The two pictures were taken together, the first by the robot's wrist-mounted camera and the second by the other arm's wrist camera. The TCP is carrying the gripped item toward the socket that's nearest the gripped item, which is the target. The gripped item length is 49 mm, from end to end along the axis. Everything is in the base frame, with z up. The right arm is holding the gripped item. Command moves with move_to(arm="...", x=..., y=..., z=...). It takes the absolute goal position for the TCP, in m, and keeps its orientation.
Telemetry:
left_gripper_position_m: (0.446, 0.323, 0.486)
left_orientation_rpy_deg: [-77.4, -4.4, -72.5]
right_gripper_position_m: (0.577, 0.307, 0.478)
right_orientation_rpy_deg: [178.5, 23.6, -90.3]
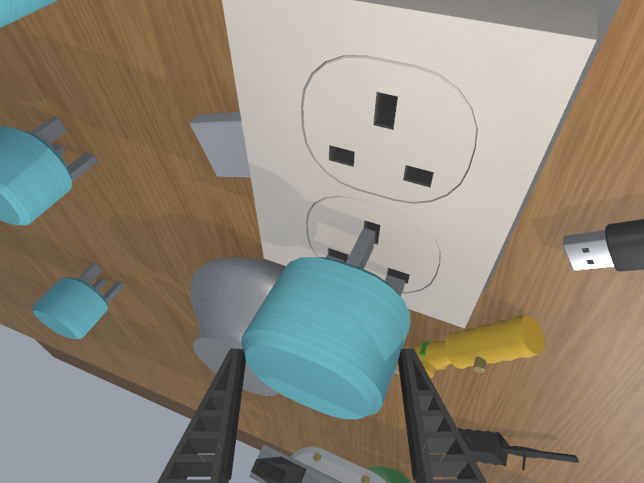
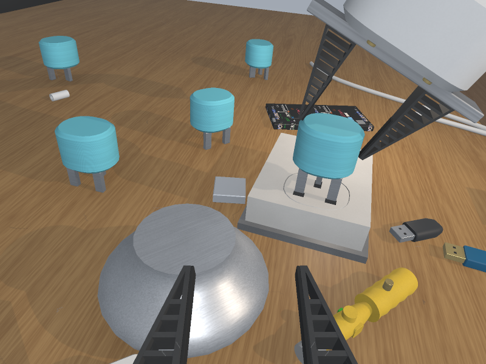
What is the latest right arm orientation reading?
[178.5, 23.6, -90.3]
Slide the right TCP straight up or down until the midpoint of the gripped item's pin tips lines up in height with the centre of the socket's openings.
move_to(arm="right", x=0.577, y=0.307, z=0.476)
